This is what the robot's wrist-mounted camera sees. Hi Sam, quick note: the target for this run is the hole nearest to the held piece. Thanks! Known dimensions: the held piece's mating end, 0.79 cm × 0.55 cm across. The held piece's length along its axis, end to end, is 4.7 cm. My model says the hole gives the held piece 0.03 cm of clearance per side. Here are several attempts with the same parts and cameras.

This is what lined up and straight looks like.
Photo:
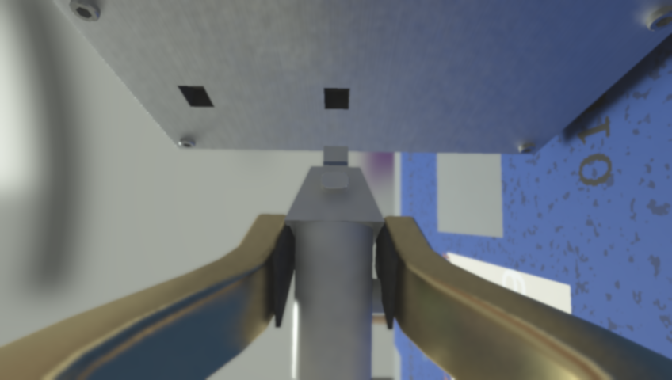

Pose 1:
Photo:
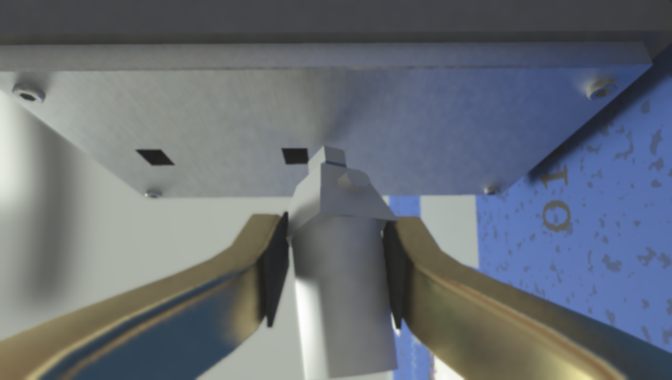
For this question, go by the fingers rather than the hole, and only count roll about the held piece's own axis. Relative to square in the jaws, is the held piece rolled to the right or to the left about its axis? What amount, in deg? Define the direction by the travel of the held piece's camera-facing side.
31 degrees right
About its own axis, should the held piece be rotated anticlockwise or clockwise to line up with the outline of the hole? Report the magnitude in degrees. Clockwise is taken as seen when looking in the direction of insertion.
31 degrees anticlockwise
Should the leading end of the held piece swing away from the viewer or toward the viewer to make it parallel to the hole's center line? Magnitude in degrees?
3 degrees toward
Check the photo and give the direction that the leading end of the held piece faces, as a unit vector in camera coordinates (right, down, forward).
[-0.11, -0.90, 0.42]
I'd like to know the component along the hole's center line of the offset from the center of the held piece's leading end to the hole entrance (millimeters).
2

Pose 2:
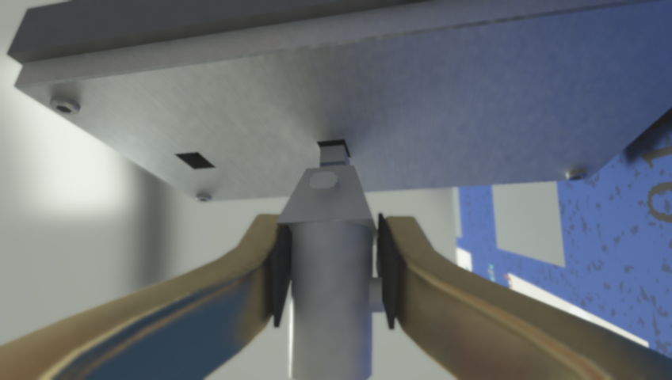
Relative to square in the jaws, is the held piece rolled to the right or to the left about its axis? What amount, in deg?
12 degrees left
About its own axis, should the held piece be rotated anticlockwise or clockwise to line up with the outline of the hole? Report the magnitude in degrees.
0 degrees
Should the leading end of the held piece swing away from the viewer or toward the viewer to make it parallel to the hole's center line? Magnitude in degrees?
0 degrees
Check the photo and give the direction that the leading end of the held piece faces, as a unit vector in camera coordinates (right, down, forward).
[0.01, -0.93, 0.38]
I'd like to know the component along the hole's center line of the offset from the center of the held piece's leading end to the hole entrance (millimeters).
0

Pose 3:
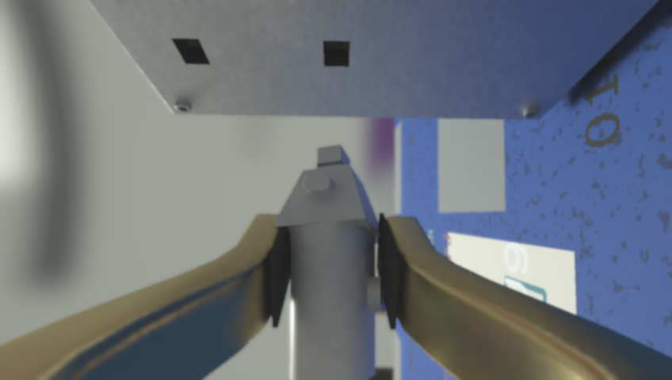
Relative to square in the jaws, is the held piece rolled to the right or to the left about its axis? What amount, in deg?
18 degrees left
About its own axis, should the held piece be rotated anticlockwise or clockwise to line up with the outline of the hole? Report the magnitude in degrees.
18 degrees clockwise
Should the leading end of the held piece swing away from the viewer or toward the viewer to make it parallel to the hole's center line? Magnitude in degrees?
0 degrees
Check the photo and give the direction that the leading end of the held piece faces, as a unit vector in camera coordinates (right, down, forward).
[0.00, -0.93, 0.36]
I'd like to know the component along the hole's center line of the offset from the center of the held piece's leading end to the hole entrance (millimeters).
24

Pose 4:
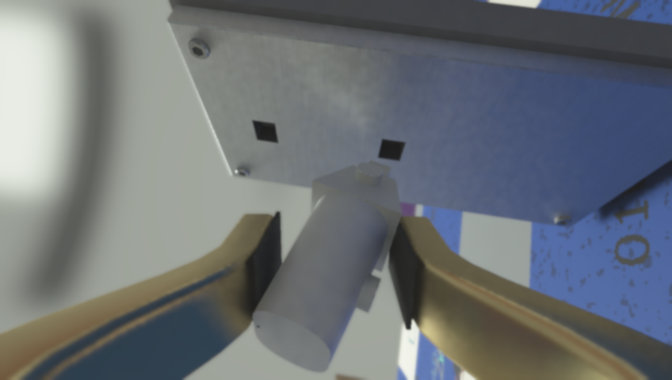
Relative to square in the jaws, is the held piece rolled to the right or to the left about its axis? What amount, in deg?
5 degrees right
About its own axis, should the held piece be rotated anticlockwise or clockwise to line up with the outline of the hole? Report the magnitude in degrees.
1 degree clockwise
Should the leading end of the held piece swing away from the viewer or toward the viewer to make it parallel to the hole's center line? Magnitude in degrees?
16 degrees toward
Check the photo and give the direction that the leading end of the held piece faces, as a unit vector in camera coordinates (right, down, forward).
[0.39, -0.64, 0.66]
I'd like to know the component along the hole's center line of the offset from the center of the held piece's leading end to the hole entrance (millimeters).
10

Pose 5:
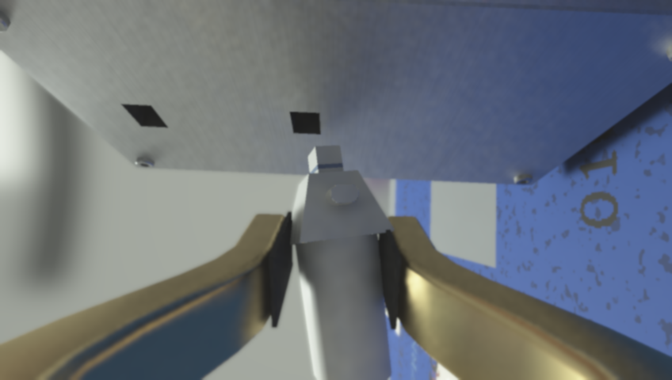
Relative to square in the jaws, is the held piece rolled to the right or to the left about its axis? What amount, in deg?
16 degrees right
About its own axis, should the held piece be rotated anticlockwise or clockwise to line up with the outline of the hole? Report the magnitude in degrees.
14 degrees anticlockwise
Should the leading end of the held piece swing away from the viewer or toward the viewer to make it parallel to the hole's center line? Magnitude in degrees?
13 degrees away
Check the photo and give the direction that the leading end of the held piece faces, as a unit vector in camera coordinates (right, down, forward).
[-0.13, -0.98, 0.15]
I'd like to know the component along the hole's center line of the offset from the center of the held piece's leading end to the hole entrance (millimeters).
5

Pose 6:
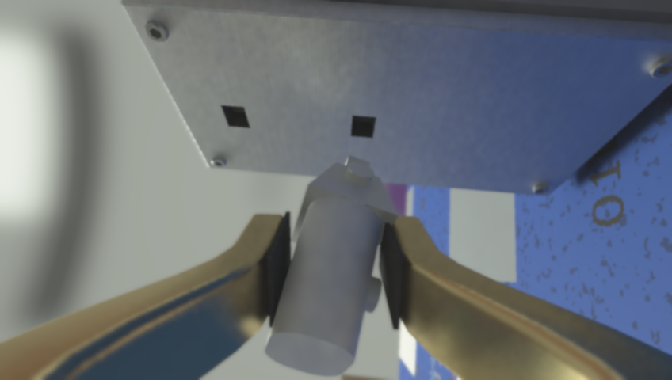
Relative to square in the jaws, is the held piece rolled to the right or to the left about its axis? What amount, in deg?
15 degrees right
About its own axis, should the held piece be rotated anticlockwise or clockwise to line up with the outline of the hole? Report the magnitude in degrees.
13 degrees anticlockwise
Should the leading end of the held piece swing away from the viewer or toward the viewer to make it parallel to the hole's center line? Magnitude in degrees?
13 degrees toward
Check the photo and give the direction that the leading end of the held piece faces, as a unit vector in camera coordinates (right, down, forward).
[0.21, -0.71, 0.67]
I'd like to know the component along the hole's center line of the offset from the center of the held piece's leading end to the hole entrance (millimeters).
14

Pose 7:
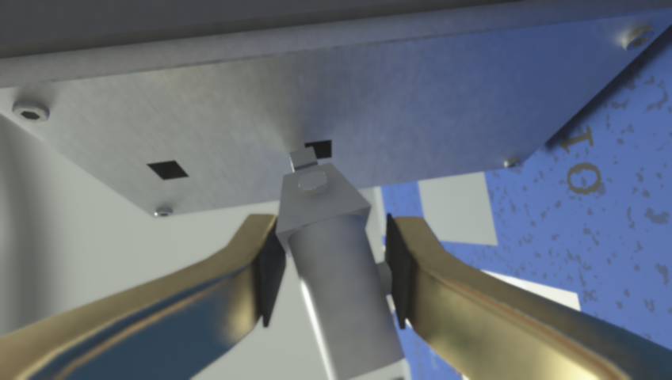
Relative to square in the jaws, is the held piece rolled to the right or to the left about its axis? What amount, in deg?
0 degrees
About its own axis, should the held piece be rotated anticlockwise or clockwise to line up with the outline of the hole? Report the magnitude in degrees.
0 degrees
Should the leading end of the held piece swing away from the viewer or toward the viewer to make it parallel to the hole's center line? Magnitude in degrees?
0 degrees
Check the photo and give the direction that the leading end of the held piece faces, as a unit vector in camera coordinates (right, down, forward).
[-0.30, -0.88, 0.37]
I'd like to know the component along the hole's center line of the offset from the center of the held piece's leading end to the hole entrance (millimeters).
2
